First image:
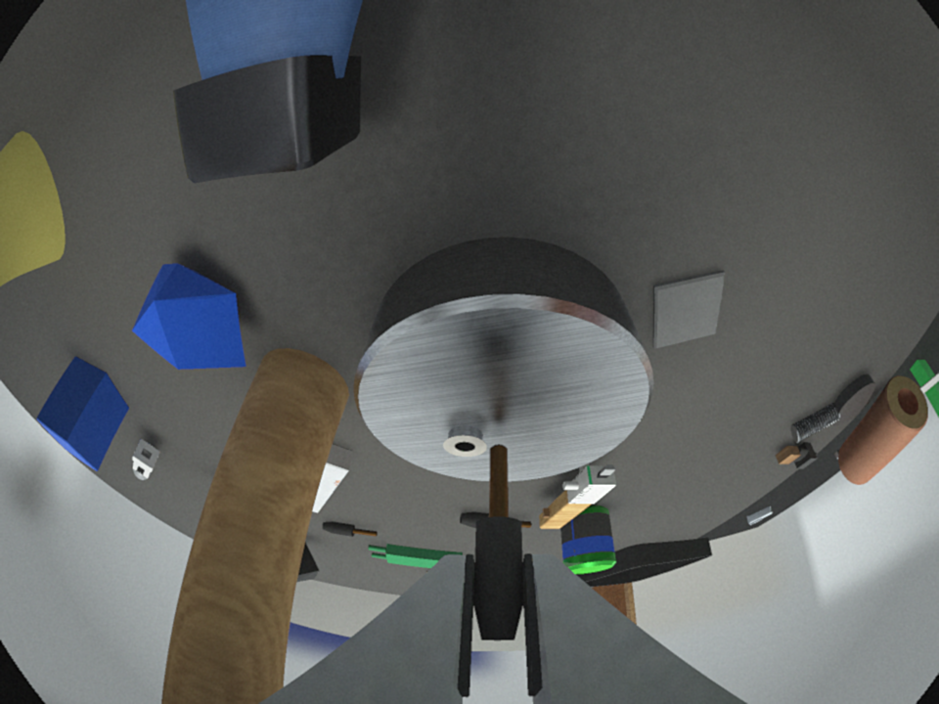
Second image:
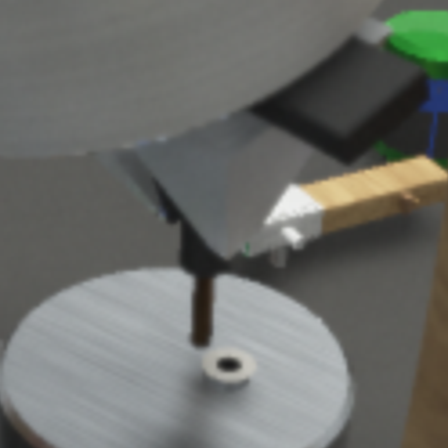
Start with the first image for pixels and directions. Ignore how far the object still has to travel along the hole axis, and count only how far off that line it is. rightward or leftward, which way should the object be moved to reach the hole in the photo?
leftward
